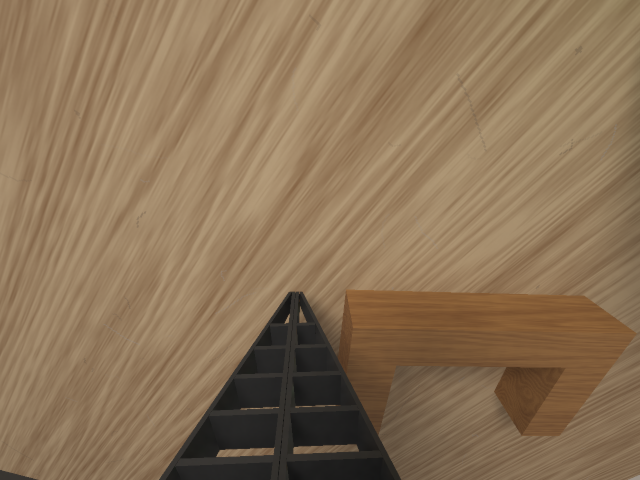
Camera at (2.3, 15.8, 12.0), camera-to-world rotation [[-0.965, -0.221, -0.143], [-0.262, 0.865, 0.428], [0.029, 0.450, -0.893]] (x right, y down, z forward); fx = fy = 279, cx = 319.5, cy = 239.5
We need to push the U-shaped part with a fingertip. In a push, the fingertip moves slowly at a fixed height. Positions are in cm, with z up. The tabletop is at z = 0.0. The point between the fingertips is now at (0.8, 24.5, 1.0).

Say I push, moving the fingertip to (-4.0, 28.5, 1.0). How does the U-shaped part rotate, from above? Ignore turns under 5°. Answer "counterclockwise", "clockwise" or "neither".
counterclockwise

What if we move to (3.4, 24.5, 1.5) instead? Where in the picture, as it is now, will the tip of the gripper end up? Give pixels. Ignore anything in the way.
(239, 295)
